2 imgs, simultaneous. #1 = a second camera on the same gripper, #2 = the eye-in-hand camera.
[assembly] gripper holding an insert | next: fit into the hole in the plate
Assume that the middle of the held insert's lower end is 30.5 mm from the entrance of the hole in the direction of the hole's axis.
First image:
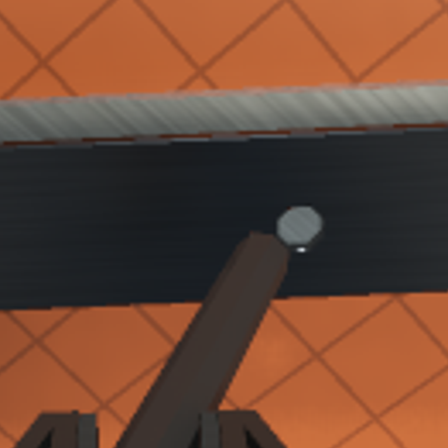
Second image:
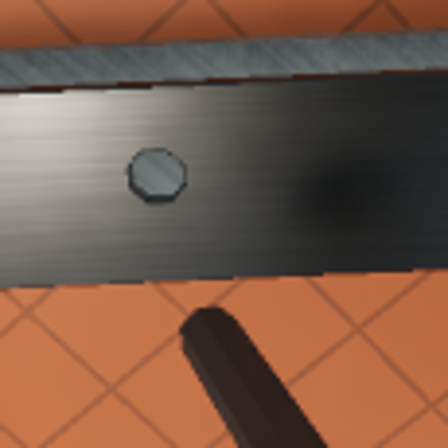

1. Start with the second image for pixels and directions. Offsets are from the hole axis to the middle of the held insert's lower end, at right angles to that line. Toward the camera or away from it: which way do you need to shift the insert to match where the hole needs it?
Toward
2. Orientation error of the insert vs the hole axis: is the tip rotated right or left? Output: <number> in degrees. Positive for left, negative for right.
18
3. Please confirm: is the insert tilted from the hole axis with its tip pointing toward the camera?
No
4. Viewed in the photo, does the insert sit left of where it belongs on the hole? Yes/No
No
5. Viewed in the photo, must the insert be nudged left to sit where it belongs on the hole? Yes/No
Yes
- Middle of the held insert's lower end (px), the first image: (262, 257)
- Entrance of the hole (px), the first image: (300, 228)
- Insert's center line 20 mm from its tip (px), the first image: (221, 332)
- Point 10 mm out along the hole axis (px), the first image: (309, 254)
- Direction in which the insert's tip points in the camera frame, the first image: [0.32, -0.41, 0.85]
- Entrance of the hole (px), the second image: (156, 176)
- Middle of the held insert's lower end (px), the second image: (208, 333)
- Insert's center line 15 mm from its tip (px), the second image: (243, 387)
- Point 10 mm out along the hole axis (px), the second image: (146, 201)
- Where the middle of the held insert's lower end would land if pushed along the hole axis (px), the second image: (229, 237)
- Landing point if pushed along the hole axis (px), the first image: (242, 176)
